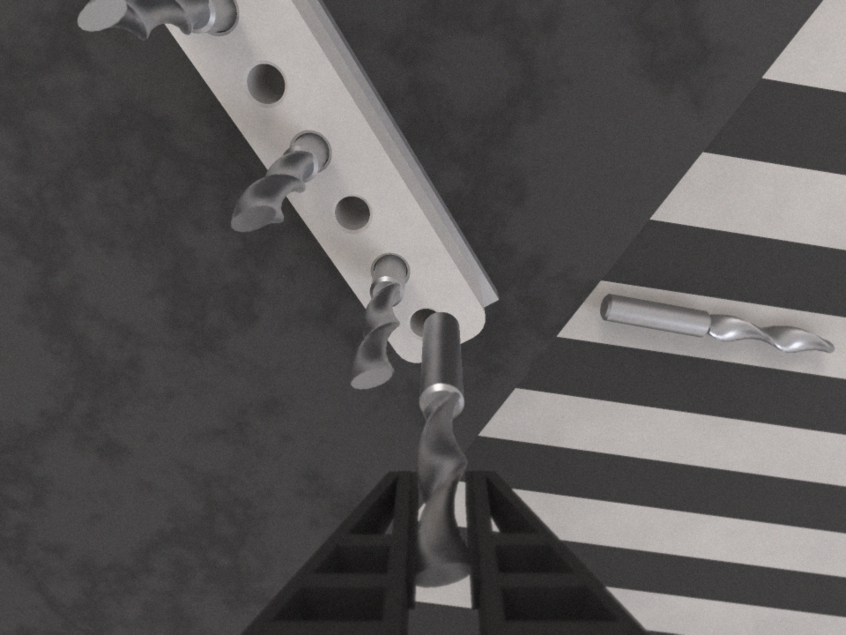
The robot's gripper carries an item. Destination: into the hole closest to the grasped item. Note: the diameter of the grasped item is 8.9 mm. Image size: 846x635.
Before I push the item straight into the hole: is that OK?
No. Move the item 4 mm to the left and 13 mm away from the viewer. Then slide it straight in.

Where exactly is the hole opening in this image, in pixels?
(425, 324)

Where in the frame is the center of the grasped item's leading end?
(441, 326)

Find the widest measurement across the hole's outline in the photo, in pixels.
33

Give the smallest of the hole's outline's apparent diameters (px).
29

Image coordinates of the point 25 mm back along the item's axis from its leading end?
(441, 380)

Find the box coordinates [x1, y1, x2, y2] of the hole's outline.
[409, 309, 442, 338]

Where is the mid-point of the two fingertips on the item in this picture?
(441, 486)

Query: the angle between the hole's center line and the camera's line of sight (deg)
27

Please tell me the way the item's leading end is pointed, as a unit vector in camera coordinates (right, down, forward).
[0.02, -0.44, 0.90]

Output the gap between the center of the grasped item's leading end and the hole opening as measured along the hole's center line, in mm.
26

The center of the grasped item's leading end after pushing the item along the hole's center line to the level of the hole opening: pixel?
(440, 284)
